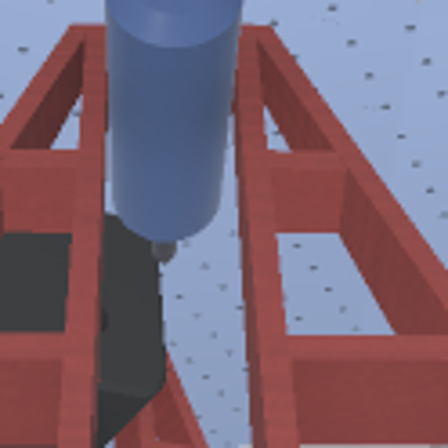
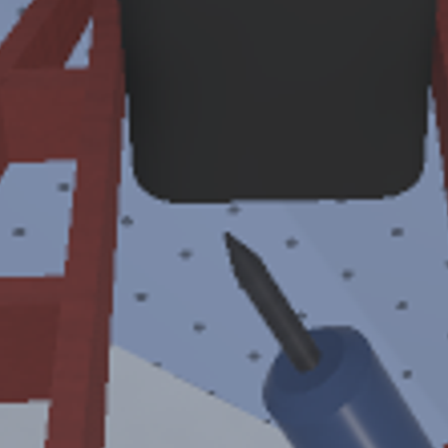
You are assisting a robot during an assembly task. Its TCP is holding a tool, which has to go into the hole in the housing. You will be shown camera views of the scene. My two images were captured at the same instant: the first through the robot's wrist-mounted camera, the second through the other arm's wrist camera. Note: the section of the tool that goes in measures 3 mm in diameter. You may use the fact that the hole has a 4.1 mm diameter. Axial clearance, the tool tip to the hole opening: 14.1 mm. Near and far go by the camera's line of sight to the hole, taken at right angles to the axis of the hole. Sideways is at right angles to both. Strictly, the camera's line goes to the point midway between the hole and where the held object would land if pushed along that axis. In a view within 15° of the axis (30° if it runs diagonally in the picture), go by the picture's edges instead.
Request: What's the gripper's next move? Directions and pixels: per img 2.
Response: Tilt the tool's back end 26° to the left and 11° away from the viewer, pivoting on its tip. Move the tool 2.7 mm to the right. Then guide it straight in.
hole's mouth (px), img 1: (94, 317)
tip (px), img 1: (163, 264)
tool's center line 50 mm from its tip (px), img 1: (172, 41)
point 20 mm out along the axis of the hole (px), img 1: (165, 232)
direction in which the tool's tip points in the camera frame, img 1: [-0.02, 0.57, 0.82]
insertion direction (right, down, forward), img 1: [-0.45, 0.64, 0.62]
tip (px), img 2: (225, 232)
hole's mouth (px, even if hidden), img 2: (252, 125)
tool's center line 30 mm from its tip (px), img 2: (359, 440)
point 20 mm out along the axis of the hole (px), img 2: (254, 271)
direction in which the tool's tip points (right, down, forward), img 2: [-0.44, -0.80, -0.41]
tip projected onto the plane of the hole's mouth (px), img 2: (221, 127)
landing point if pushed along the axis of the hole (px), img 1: (113, 321)
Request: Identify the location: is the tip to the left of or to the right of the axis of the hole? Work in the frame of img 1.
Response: right
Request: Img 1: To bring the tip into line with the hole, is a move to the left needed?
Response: yes
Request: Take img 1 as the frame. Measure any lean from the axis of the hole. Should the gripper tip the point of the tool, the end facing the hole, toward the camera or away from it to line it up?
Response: Toward the camera
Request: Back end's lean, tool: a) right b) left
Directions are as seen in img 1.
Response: b
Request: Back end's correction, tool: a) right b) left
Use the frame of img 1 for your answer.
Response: a
